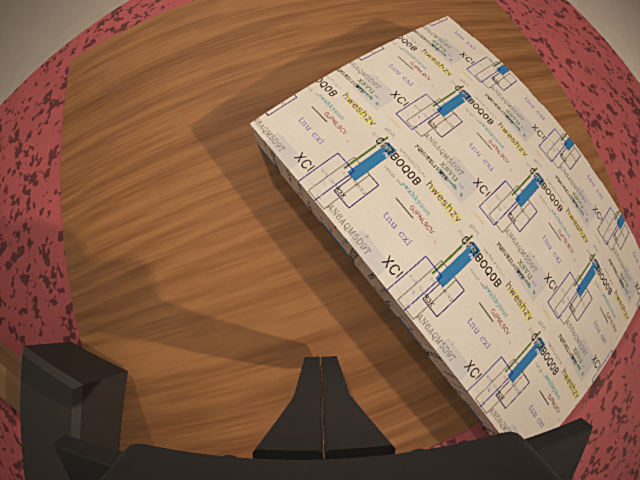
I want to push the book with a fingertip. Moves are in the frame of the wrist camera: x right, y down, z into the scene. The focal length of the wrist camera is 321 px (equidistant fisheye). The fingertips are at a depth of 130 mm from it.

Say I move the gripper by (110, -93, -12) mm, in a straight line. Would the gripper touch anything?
Yes.

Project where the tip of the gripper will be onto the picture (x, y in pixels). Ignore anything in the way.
(555, 155)

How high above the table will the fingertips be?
35 mm

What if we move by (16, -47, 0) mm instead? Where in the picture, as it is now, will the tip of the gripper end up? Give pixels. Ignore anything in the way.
(361, 256)

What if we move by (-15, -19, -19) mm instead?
(279, 336)

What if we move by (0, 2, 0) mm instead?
(321, 369)
